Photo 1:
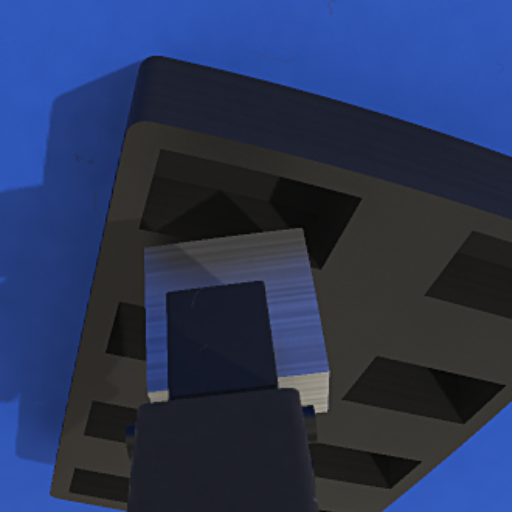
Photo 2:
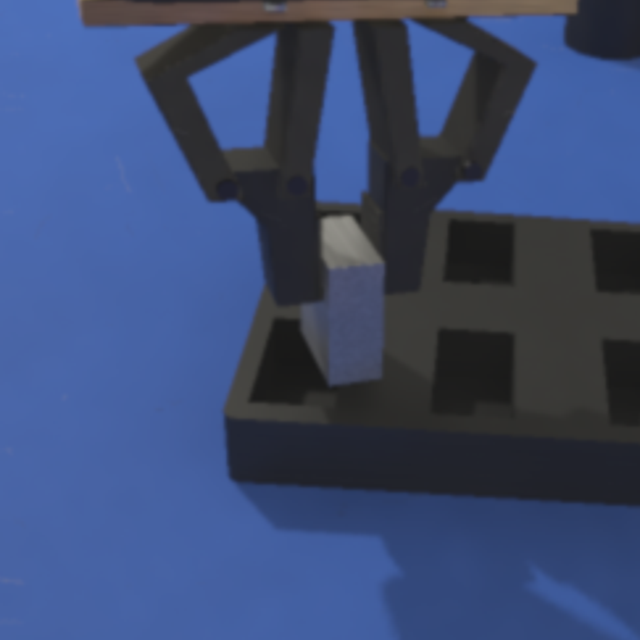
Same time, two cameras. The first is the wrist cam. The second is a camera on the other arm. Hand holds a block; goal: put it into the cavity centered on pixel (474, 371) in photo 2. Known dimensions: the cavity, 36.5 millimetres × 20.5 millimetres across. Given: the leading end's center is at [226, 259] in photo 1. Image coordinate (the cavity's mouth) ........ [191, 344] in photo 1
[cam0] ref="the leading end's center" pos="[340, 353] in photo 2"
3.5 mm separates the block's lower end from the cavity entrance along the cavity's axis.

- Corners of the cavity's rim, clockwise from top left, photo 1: [119, 301], [282, 335], [254, 382], [105, 353]
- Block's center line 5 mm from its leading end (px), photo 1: [229, 280]
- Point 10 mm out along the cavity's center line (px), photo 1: [187, 381]
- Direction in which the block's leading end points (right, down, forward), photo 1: [0.00, -0.85, 0.53]
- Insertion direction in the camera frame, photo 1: [0.12, -0.84, 0.54]
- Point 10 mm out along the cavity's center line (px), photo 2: [477, 338]
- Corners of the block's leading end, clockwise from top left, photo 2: [301, 330], [350, 325], [381, 378], [329, 385]
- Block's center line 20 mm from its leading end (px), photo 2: [340, 281]
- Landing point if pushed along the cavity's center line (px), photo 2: [340, 365]
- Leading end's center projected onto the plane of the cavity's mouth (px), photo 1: [227, 246]
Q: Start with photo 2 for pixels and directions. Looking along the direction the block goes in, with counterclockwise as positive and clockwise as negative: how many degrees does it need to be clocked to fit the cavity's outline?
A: -22°
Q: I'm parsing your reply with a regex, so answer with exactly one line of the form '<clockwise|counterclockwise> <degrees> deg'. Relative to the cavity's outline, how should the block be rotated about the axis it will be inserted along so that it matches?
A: clockwise 22 deg
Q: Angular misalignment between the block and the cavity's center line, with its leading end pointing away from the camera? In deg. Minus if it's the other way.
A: -7
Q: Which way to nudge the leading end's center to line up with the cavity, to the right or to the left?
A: Right
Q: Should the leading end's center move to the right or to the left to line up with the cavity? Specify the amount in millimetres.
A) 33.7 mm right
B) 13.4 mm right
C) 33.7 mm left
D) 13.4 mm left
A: A
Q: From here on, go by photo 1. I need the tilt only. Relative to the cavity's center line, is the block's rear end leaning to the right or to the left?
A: Right
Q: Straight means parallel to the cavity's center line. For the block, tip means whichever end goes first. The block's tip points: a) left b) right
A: a
